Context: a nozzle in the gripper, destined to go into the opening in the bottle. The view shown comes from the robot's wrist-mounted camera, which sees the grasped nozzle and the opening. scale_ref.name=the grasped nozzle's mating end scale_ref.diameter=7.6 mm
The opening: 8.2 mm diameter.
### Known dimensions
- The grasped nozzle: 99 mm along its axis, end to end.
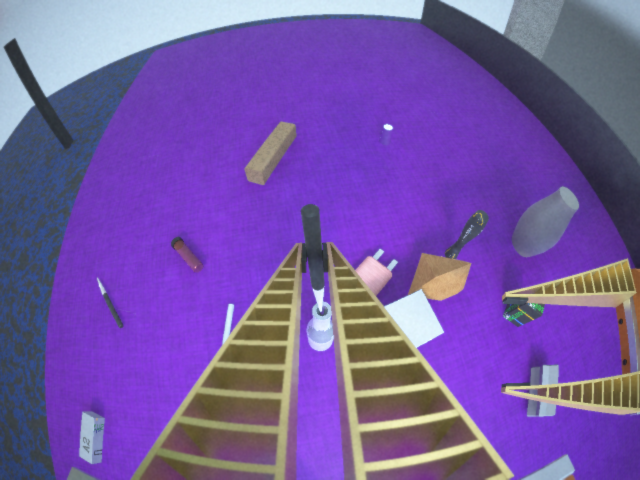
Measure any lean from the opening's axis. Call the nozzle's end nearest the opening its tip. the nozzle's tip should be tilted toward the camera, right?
no
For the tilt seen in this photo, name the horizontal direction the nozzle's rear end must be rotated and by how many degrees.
Right, 3.6°
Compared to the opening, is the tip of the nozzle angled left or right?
Right.
